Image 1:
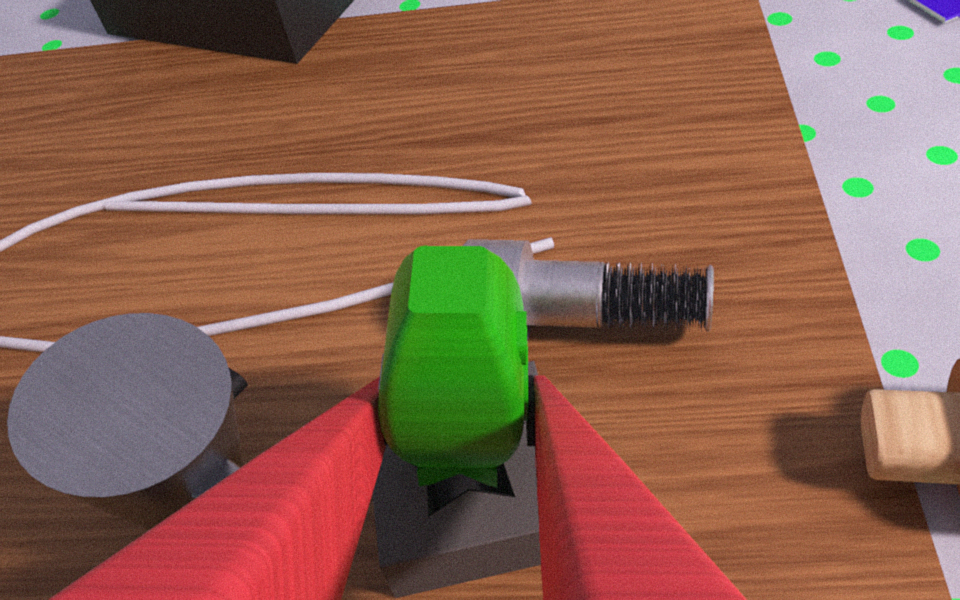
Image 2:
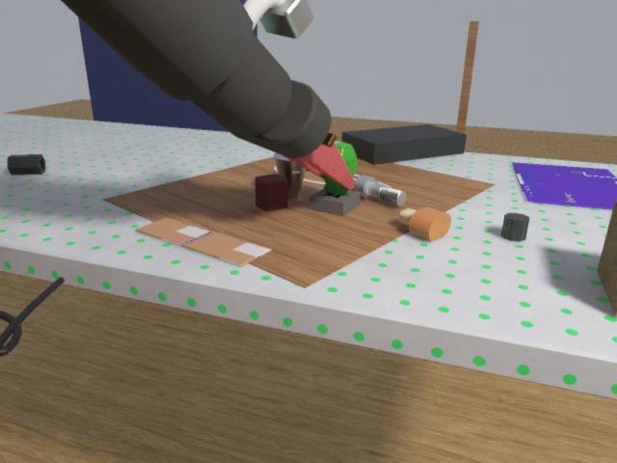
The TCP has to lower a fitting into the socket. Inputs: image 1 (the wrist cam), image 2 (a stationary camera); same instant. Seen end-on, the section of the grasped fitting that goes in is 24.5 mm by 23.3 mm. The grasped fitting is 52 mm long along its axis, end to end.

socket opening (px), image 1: (462, 455)
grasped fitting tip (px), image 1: (460, 451)
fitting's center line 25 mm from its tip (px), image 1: (455, 377)
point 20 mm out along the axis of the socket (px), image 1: (445, 400)
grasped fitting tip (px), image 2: (335, 192)
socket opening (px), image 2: (335, 193)
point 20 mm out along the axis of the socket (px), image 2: (335, 175)
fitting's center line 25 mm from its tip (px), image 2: (338, 169)
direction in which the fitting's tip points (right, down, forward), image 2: [-0.11, 0.89, 0.44]
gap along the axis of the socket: 0.13 cm
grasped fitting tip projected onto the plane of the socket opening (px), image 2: (335, 193)
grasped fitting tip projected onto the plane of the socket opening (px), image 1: (461, 455)

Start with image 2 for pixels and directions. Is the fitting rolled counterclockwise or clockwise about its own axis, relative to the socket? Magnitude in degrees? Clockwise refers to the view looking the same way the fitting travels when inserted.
clockwise, 11°

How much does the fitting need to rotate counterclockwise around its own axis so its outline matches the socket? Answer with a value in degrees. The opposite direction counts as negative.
11

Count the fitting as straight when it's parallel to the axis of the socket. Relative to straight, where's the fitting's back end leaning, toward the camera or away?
It's leaning toward the camera.

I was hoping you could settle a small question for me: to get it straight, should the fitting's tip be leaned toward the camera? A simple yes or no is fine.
Yes

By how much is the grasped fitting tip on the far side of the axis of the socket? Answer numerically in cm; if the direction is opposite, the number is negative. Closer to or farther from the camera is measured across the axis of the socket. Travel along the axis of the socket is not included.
0.02
